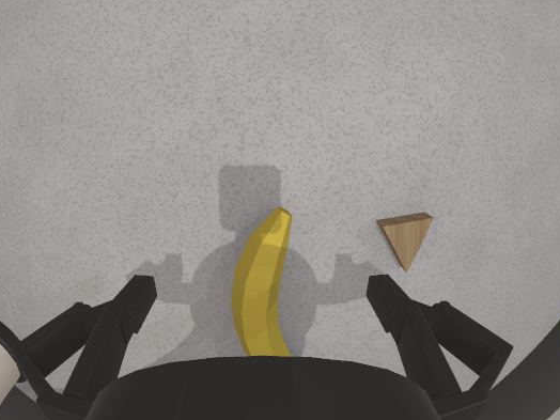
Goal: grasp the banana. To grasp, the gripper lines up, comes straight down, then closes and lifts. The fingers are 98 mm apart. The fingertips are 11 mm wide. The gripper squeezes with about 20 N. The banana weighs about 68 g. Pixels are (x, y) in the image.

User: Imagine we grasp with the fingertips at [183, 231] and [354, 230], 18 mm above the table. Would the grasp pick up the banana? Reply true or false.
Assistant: false
